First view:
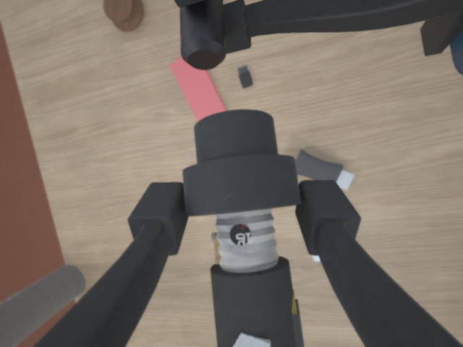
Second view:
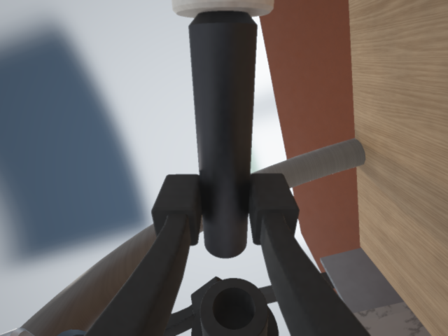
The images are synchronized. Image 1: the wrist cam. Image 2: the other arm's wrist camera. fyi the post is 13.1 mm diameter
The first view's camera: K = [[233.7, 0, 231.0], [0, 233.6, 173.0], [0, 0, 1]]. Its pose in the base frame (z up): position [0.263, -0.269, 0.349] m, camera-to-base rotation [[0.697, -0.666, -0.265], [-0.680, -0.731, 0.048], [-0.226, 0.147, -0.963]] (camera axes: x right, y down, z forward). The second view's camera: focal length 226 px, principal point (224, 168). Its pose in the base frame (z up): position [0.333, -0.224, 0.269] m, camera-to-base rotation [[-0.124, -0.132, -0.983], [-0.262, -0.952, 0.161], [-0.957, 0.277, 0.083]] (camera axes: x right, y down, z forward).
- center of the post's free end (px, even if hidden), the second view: (225, 245)
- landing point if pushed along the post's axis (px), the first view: (229, 59)
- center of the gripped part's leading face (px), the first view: (233, 125)
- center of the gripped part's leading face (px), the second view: (233, 306)
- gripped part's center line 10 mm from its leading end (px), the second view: (234, 325)

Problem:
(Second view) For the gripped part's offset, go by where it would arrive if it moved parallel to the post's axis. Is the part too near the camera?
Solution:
Yes
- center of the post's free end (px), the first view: (203, 60)
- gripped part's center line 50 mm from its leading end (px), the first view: (255, 315)
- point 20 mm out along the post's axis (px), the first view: (206, 126)
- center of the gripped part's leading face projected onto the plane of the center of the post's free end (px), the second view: (234, 265)

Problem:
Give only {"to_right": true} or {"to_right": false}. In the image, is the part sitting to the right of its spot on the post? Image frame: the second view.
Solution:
{"to_right": true}

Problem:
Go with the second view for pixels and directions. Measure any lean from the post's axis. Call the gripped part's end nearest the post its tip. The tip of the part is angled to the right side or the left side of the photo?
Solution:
It is angled to the left side.

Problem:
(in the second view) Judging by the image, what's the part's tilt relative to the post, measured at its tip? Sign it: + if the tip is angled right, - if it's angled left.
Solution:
-2°

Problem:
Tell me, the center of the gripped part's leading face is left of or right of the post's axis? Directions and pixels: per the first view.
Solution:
right

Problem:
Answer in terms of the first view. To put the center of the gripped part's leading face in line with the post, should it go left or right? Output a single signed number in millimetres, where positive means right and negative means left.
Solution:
-8
